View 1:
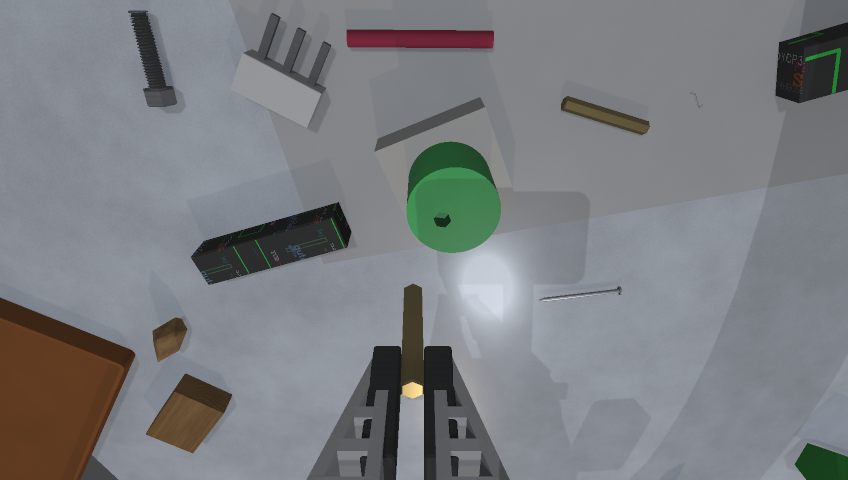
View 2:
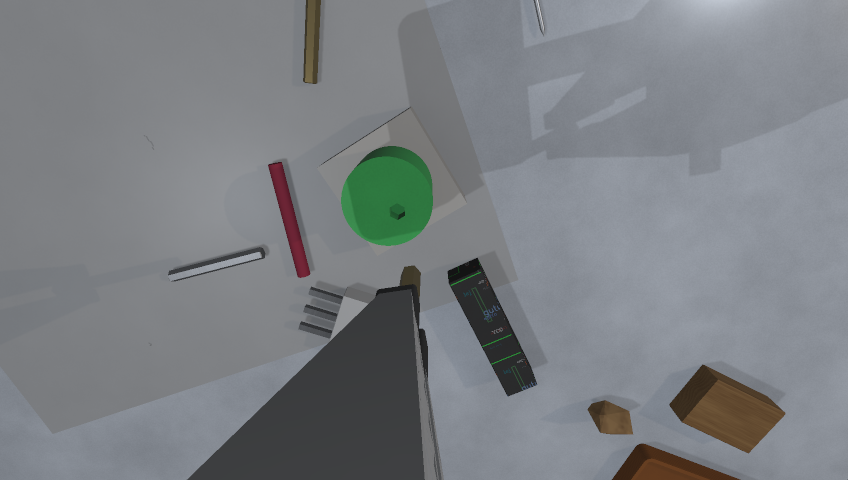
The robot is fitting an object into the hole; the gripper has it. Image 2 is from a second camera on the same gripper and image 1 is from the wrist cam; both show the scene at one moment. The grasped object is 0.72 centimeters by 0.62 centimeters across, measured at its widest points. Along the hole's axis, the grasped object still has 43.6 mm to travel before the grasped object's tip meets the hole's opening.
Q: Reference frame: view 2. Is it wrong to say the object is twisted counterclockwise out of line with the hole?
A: Yes
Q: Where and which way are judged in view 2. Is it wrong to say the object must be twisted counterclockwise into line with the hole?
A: No
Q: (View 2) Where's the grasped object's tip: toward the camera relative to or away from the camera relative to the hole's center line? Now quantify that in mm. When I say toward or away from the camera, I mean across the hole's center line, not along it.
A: 9.3 mm away
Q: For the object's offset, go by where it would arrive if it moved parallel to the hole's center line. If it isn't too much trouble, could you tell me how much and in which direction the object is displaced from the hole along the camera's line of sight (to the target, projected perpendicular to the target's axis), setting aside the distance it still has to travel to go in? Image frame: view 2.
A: 9.3 mm away from the camera
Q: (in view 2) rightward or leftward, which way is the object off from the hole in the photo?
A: rightward
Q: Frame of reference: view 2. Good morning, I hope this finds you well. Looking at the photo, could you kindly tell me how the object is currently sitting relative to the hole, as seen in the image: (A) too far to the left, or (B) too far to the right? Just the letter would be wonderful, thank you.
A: B
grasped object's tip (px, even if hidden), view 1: (413, 291)
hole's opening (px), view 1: (442, 220)
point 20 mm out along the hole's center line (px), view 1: (444, 243)
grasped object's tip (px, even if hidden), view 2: (410, 273)
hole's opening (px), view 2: (397, 211)
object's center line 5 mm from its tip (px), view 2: (410, 279)
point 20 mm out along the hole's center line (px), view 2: (393, 225)
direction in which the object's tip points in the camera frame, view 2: [0.01, -0.31, 0.95]
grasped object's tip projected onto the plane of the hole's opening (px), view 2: (414, 235)
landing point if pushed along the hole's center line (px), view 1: (414, 231)
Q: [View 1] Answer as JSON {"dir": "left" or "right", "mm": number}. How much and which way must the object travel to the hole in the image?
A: {"dir": "right", "mm": 12.0}
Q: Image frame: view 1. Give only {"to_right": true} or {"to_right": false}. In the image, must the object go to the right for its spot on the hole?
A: {"to_right": true}
